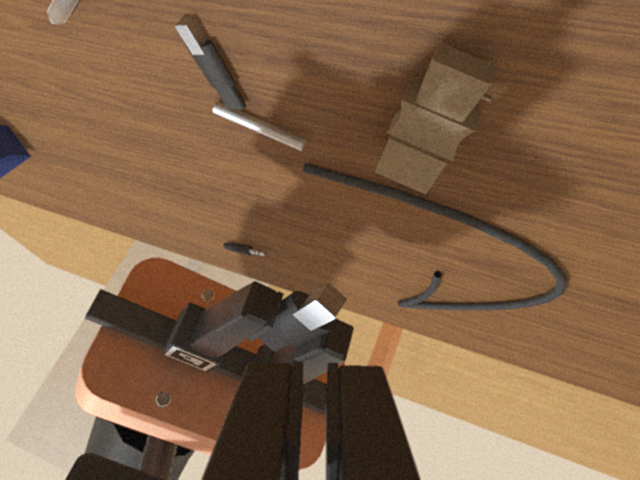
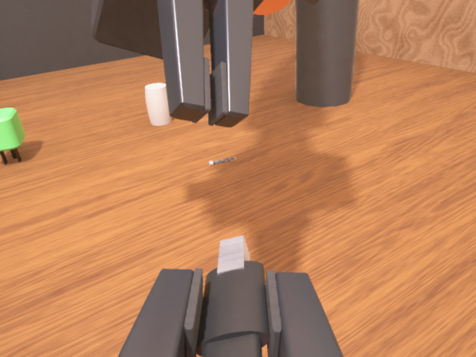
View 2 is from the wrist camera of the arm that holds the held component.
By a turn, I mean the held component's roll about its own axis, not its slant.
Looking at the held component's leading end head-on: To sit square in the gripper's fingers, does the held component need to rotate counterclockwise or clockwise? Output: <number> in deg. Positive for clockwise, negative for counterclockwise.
-18
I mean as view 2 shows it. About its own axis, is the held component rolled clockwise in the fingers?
no
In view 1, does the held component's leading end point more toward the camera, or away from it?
toward
